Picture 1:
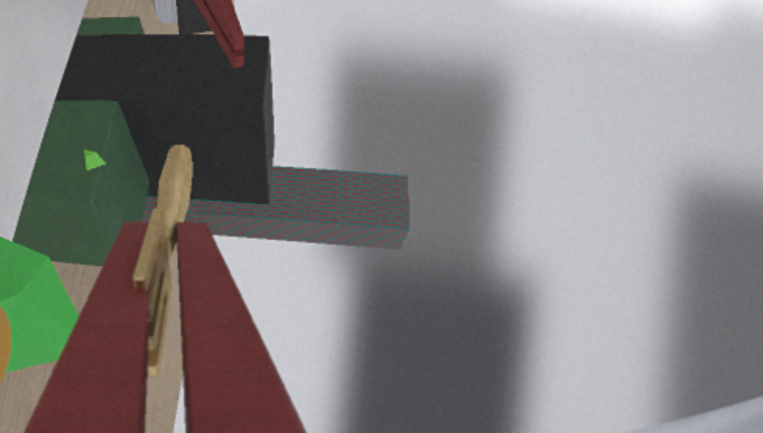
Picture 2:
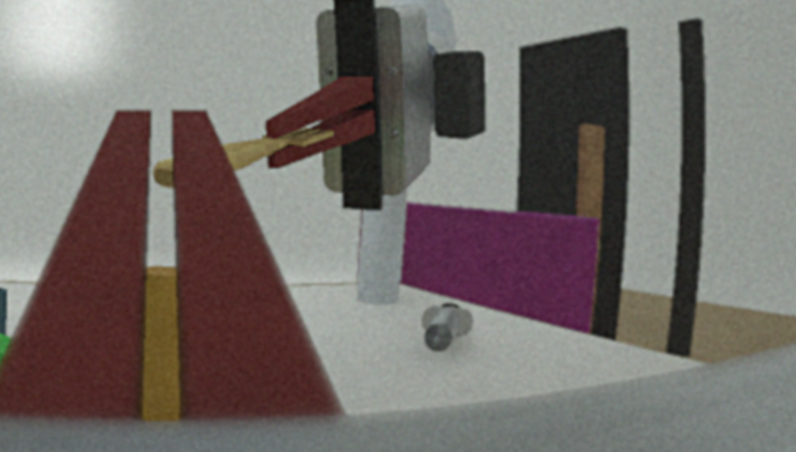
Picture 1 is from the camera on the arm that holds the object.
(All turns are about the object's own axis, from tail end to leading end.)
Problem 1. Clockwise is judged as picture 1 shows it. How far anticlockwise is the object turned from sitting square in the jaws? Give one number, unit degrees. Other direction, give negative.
6.5
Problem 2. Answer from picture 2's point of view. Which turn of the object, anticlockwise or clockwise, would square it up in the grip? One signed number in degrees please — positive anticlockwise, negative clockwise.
6.5
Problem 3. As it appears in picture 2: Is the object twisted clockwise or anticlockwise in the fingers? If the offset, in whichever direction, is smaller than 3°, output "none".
clockwise
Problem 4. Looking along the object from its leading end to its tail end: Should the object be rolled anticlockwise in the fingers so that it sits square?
yes
